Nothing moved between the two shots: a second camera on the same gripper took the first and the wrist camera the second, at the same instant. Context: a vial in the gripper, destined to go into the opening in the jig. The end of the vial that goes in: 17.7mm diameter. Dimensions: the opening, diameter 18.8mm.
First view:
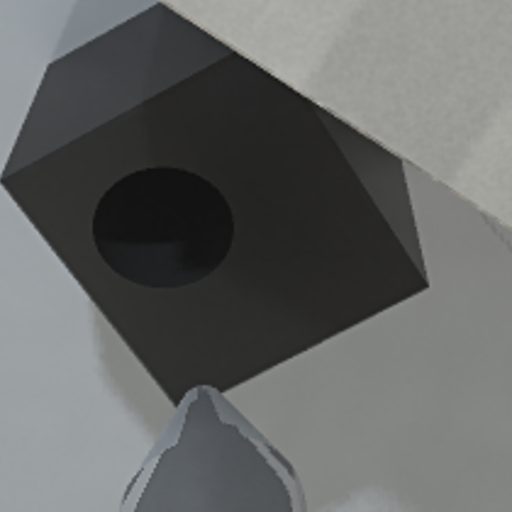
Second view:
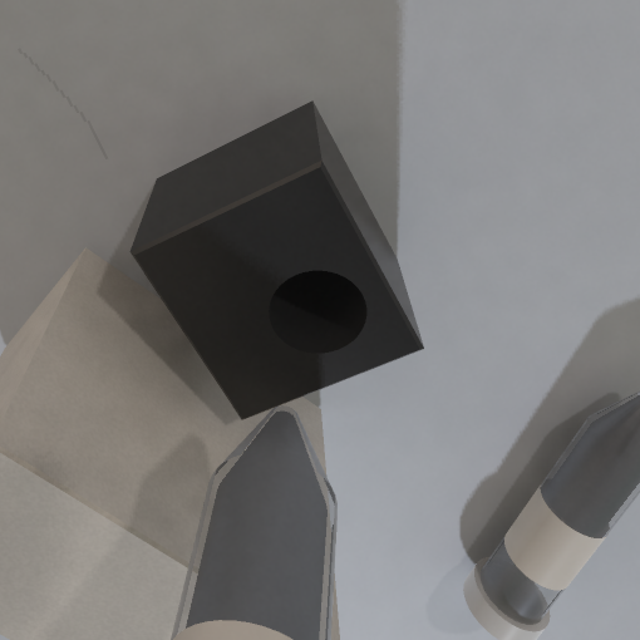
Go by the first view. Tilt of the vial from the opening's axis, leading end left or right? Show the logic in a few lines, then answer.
Leading end at (202, 403)
10 mm back along its center line: (208, 469)
If it were straight, that would be at (196, 475)
The difference has a component of 10.6 px right
At about 10.08 px/mm, that's 10.6 / 10.08 = 1.1 mm
Its tail end leans asin(1.1 / 10) = 6° that way, so its leading end points left
=> Left
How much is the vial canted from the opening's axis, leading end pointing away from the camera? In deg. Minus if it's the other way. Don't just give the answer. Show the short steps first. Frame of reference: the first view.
Leading end at (202, 403)
10 mm back along its center line: (208, 469)
If it were straight, that would be at (196, 475)
The difference has a component of 5.7 px toward the camera
At about 8.04 px/mm, that's 5.7 / 8.04 = 0.7 mm
Its tail end leans asin(0.7 / 10) = 4° that way, so its leading end points away from the camera
=> +4
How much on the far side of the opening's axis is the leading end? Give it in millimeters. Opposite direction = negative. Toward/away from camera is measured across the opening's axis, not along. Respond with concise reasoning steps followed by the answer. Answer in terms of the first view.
The first view: leading end at (202, 403), opening at (163, 228)
The second view: leading end at (284, 416), opening at (317, 312)
Let g be the gap along the axis, d the offset away from the first view's camera, and s the offset to the right in the first view
s ≈ 6.9 mm
In the first view it looks 17.5 mm out along the axis: 0.56 g + 0.83 d - 0.03 s = 17.5
In the second view it looks 15.3 mm out along the axis: 0.55 g - 0.8 d - 0.22 s = 15.3
Solving: g = 31.1 mm, d = 0.4 mm
=> +0.4
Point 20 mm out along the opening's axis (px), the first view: (148, 326)
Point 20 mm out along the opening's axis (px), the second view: (323, 379)
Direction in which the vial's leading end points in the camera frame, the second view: [0.19, -0.43, 0.88]
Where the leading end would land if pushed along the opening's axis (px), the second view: (282, 305)
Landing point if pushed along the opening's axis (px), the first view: (214, 236)
